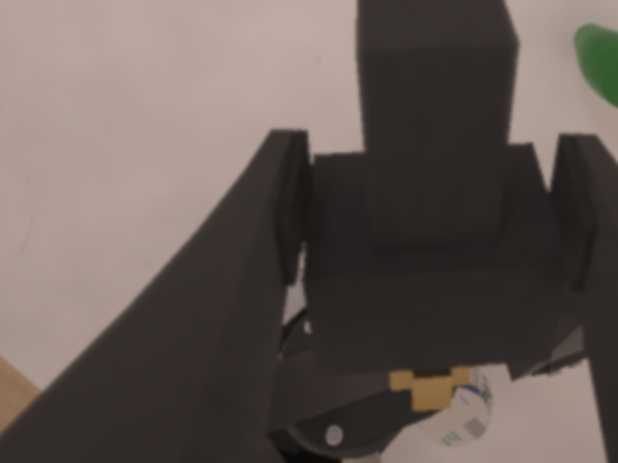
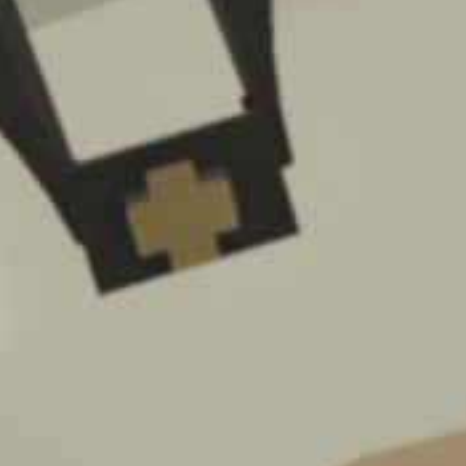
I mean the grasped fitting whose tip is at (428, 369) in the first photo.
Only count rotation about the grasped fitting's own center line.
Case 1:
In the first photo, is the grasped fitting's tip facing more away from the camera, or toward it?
Away
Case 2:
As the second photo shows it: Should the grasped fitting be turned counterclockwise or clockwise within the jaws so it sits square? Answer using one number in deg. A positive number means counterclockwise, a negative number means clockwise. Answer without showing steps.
4
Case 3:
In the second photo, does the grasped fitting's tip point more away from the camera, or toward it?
Toward
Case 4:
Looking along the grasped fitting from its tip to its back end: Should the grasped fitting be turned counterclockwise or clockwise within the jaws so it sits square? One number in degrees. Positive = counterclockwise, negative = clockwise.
4
